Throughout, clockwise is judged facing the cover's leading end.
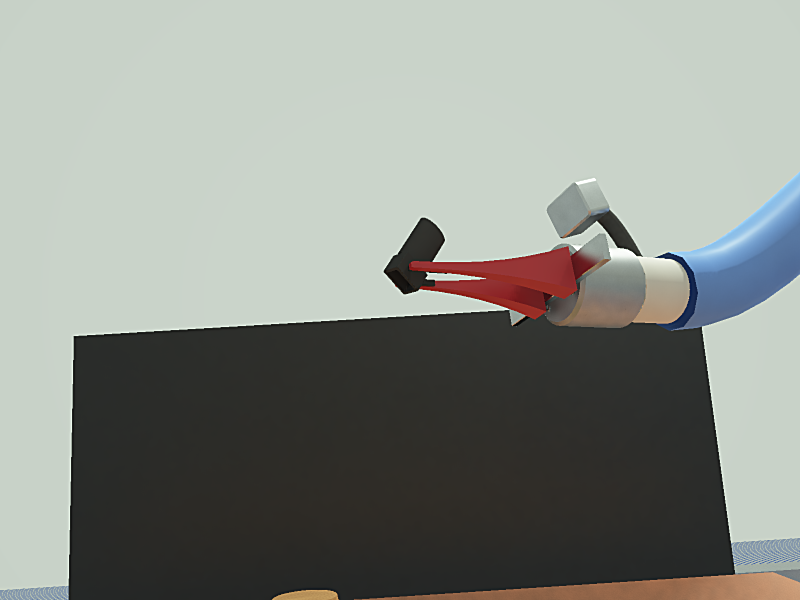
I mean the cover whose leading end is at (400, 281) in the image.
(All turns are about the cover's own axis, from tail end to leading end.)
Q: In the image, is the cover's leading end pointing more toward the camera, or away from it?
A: toward
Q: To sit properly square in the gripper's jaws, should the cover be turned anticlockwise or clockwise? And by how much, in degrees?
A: 22 degrees anticlockwise
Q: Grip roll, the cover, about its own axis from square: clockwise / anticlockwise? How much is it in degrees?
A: 22 degrees clockwise
